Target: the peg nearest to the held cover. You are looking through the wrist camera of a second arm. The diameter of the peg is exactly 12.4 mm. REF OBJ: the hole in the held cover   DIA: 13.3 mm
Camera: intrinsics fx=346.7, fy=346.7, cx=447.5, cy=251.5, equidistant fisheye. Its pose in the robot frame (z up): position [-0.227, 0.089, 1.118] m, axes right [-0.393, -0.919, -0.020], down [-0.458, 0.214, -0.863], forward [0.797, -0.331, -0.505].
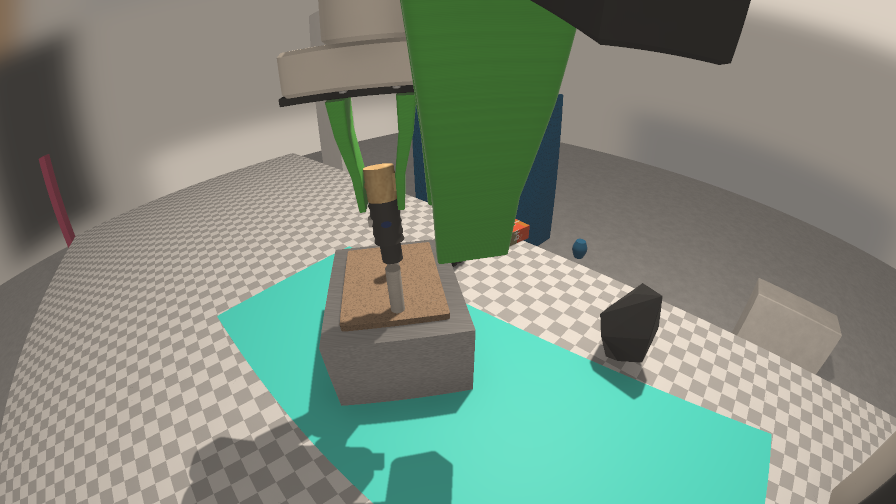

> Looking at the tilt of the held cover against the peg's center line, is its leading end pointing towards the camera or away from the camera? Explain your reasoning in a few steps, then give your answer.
If it were straight, the held cover would be seen about 59° from end-on
It's seen about 65° from end-on
Its upper end leans 65 - 59 = 6° away from the camera, so its leading end points towards the camera
Answer: Towards
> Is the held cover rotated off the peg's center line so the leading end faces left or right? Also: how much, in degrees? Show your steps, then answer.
Leading end at (392, 259)
50 mm back along its center line: (382, 199)
If it were straight, that would be at (386, 200)
The difference has a component of 3.3 px left
At about 1.36 px/mm, that's 3.3 / 1.36 = 2.4 mm
Its upper end leans asin(2.4 / 50) = 3° that way, so its leading end points right
Answer: 3° right
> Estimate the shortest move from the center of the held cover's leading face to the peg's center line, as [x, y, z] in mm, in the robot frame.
[-1.1, 1.2, 0.0]
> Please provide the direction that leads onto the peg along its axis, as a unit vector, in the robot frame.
[0.00, 0.00, -1.00]
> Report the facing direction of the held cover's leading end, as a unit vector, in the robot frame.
[-0.12, -0.02, -0.99]
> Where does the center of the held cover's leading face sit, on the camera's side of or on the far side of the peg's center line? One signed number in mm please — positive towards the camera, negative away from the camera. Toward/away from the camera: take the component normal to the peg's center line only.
-1.4
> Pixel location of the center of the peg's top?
(392, 268)
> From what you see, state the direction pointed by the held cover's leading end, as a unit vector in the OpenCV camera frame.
[0.09, 0.91, 0.41]
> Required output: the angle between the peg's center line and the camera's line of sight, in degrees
58
